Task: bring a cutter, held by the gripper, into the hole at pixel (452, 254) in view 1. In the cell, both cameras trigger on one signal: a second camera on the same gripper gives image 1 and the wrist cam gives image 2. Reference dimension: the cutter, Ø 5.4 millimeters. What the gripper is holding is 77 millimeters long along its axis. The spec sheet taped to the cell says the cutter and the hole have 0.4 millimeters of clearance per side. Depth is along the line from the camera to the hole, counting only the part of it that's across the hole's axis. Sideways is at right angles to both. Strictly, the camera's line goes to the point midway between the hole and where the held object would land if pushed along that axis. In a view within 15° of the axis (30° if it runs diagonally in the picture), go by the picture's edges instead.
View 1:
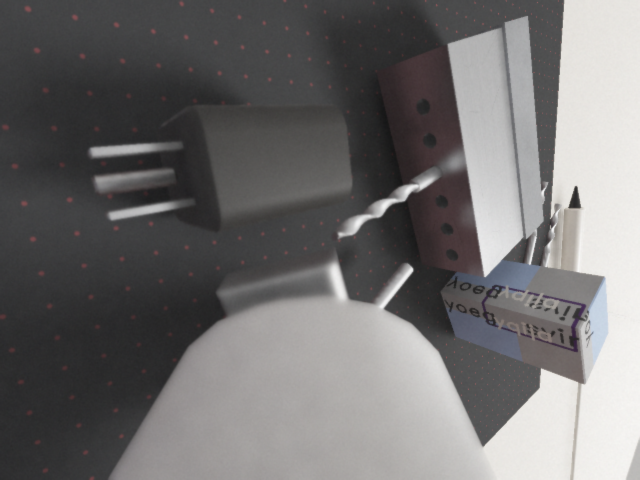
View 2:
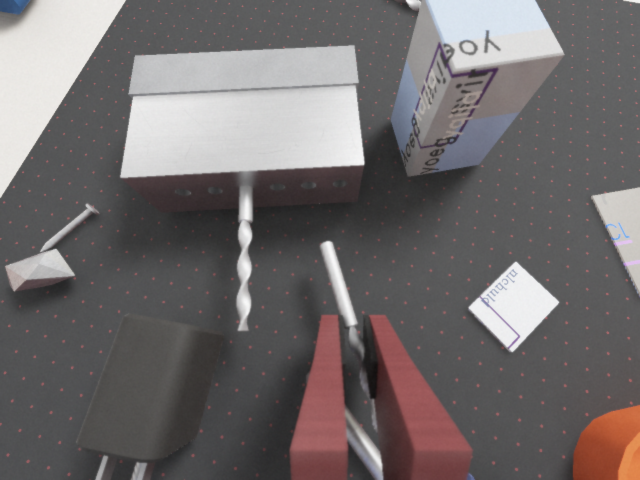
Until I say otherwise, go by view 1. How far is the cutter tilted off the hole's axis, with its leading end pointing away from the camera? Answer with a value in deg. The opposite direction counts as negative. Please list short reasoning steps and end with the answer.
If it were straight, the cutter would be seen about 52° from end-on
It's seen about 60° from end-on
Its rear end leans 60 - 52 = 8° farther from the camera, so its leading end points closer to the camera
So: -8
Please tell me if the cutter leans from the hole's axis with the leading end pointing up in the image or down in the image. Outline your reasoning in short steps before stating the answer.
Leading end at (407, 266)
20 mm back along its center line: (380, 300)
If it were straight, that would be at (376, 292)
The difference has a component of 8.6 px down in the image
At about 2.6 px/mm, that's 8.6 / 2.6 = 3.3 mm
Its rear end leans asin(3.3 / 20) = 9° that way, so its leading end points up in the image
So: up
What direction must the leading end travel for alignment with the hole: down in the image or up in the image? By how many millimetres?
down, 8.4 mm
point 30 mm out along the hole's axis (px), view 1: (412, 290)
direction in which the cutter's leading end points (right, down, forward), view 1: [0.65, -0.65, 0.41]
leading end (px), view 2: (325, 243)
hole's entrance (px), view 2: (340, 183)
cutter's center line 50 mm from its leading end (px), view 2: (363, 368)
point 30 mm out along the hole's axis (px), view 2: (345, 251)
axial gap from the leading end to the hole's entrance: 24.9 mm
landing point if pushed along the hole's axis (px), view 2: (322, 189)
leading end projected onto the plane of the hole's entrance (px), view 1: (441, 239)
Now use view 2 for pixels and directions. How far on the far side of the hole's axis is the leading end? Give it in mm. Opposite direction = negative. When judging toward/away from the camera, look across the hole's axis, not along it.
3.8
